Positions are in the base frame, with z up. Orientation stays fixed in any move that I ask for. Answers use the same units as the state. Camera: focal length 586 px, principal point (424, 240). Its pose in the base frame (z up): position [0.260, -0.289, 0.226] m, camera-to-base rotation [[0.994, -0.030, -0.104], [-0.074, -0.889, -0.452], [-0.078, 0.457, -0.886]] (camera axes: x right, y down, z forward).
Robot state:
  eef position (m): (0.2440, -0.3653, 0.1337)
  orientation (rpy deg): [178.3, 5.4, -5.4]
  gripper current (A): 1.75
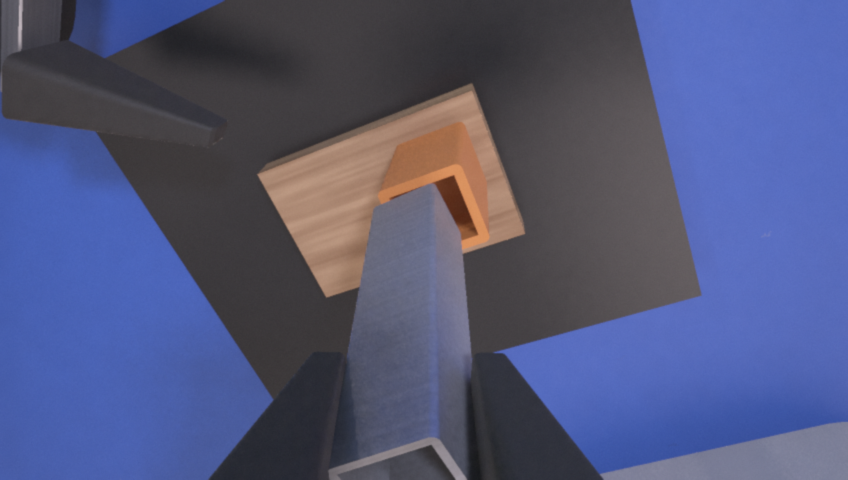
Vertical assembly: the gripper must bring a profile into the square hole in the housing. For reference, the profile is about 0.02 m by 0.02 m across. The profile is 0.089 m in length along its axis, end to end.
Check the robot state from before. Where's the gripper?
(0.2440, -0.3653, 0.1337)
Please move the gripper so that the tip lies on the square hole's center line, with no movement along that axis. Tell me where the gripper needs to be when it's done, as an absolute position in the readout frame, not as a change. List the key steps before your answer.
Now at (0.2440, -0.3653, 0.1337)
Move by (0.0047, 0.0000, 0.0000)
x: 0.2440 + 0.0047 = 0.2487
y: -0.3653 + 0.0000 = -0.3653
z: 0.1337 + 0.0000 = 0.1337
Final answer: (0.2487, -0.3653, 0.1337)
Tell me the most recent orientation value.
[178.3, 5.4, -5.4]
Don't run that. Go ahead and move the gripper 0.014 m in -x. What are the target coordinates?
(0.2300, -0.3653, 0.1337)
